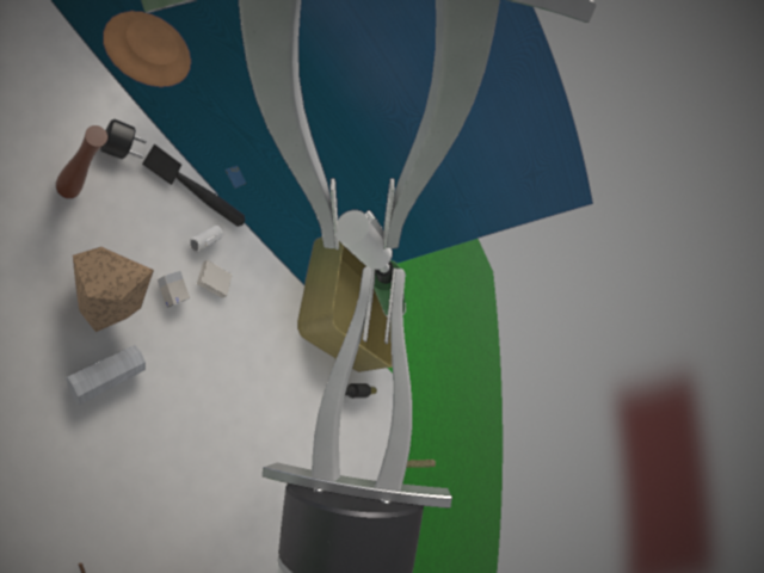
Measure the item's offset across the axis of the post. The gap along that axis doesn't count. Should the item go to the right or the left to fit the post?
It should go to the right.

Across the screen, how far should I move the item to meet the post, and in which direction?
2 mm to the right

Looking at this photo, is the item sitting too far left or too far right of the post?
It's sitting too far left.

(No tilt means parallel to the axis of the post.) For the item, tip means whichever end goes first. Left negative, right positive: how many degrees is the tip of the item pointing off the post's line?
11°

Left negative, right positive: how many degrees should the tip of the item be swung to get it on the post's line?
-11°
